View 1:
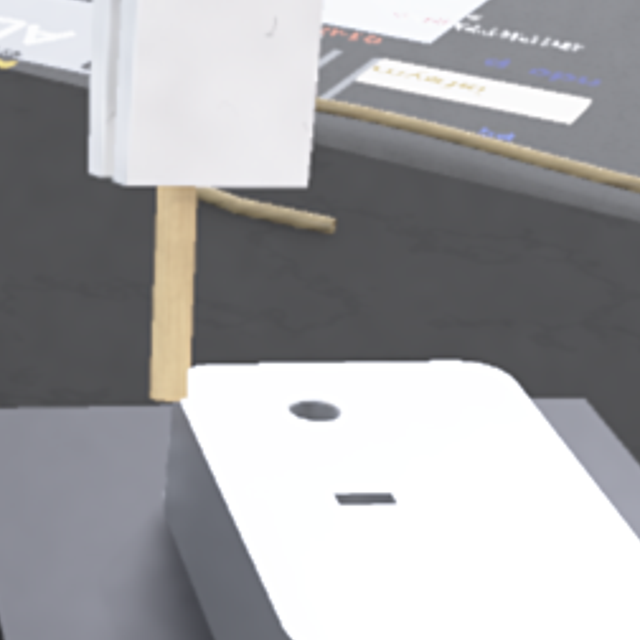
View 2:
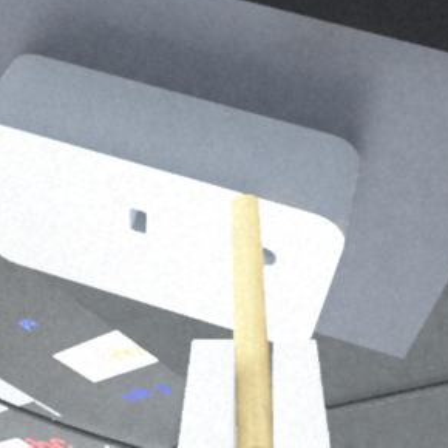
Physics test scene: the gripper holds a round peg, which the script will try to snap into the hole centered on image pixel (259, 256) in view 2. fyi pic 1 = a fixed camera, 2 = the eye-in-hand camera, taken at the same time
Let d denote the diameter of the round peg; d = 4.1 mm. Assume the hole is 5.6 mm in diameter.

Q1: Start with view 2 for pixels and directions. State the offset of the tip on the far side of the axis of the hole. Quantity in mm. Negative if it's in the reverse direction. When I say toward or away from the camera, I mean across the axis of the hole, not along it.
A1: -16.9
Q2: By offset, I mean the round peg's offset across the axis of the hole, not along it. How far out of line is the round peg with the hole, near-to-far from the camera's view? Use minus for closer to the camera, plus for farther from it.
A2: -16.9 mm
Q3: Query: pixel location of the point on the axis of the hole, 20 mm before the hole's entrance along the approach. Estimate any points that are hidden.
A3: (223, 378)
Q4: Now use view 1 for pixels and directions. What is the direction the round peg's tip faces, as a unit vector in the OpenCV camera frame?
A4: [-0.03, 0.98, 0.21]
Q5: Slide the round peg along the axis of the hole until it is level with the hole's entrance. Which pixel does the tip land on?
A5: (166, 426)
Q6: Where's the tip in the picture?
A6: (169, 398)
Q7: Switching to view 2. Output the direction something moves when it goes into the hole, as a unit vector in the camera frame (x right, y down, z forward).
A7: [0.25, -0.65, 0.72]
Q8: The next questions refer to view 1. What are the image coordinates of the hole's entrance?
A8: (314, 410)
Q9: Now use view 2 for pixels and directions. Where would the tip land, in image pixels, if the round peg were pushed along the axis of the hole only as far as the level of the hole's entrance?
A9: (251, 184)
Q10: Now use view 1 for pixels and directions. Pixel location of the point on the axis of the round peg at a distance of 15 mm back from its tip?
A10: (174, 255)
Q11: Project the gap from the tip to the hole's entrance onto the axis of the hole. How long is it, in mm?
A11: 3.4 mm
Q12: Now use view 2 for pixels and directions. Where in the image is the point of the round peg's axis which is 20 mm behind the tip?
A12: (251, 345)
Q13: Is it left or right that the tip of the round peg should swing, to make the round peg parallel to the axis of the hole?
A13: Right
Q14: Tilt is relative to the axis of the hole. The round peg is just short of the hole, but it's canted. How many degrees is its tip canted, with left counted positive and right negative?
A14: +17.6°
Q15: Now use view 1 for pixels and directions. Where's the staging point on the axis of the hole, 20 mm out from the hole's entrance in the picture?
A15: (336, 238)
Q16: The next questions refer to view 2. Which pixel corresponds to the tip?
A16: (244, 203)
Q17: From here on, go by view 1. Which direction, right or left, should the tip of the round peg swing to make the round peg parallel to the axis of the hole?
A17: Left
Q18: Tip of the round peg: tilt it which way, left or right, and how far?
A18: 3.7° to the left
